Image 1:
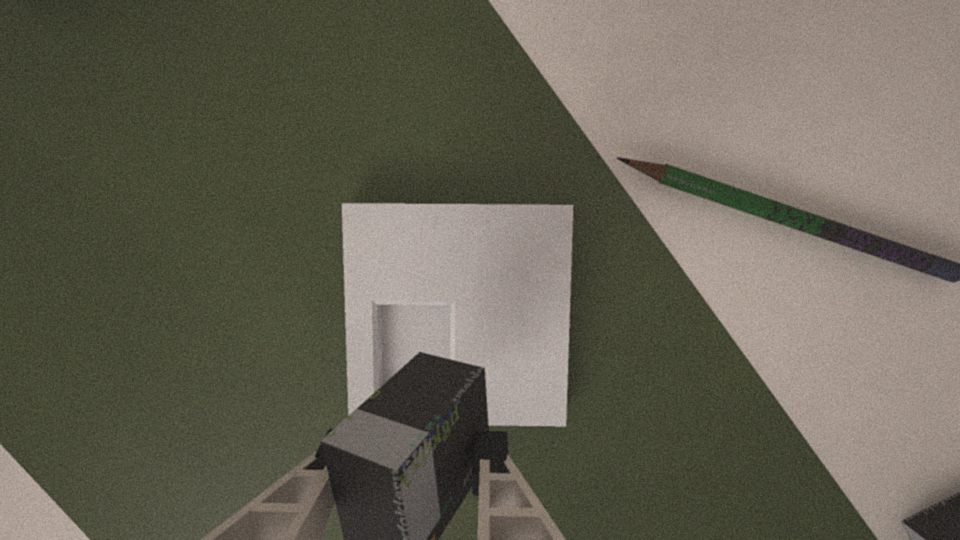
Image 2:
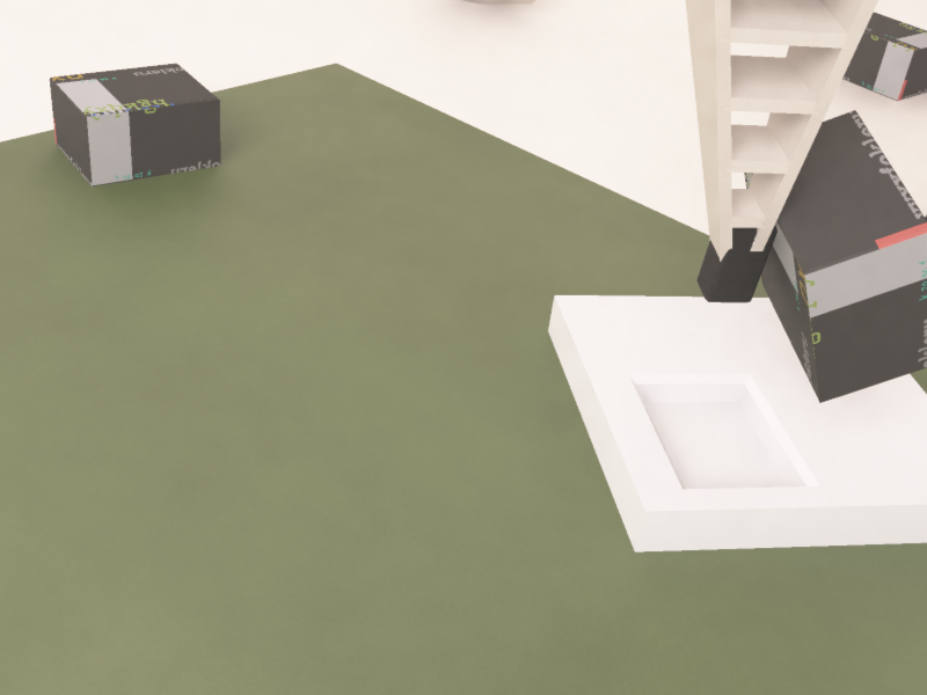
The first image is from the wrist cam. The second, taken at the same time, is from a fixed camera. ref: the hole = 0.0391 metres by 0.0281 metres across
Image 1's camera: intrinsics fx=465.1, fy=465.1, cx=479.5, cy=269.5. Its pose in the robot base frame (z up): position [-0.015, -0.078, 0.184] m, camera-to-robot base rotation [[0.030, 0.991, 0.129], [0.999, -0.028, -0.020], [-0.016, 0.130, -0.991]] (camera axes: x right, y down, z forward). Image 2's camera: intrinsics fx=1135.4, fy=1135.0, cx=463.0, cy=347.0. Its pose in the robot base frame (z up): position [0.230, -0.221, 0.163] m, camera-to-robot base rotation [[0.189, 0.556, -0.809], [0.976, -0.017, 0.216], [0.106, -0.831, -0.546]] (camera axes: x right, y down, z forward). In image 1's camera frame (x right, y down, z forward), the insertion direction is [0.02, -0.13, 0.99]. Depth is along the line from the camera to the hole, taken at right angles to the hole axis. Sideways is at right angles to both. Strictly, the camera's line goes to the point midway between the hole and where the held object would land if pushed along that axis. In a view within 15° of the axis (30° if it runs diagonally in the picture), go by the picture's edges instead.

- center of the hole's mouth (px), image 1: (413, 355)
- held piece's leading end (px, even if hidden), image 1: (456, 404)
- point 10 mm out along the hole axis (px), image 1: (409, 364)
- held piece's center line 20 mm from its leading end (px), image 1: (421, 446)
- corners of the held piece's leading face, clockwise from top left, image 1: (421, 352), (484, 367), (490, 454), (432, 435)
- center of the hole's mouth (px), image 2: (718, 426)
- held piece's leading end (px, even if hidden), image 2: (842, 324)
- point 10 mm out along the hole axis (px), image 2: (728, 391)
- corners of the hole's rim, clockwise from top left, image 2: (636, 377), (745, 377), (809, 481), (687, 483)
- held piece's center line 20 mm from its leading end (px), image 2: (837, 266)
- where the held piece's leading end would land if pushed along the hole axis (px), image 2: (802, 441)
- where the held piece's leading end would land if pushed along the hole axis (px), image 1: (461, 370)

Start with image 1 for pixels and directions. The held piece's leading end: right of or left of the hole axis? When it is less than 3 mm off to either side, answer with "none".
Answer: right

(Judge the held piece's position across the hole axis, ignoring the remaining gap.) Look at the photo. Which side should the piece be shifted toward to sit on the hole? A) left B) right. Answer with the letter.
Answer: A

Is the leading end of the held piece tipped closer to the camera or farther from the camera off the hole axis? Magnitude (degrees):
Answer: 24° closer

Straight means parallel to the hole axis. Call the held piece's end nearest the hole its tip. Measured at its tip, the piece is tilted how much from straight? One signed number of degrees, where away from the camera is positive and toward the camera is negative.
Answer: -24°

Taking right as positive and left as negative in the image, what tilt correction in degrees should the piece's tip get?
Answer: -20°

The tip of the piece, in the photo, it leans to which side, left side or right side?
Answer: right

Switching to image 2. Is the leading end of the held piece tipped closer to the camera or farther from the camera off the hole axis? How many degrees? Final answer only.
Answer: 28° farther

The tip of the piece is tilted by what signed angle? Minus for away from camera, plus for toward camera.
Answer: -28°

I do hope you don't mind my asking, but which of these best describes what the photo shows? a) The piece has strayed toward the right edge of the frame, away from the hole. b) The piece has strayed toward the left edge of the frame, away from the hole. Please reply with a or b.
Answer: a
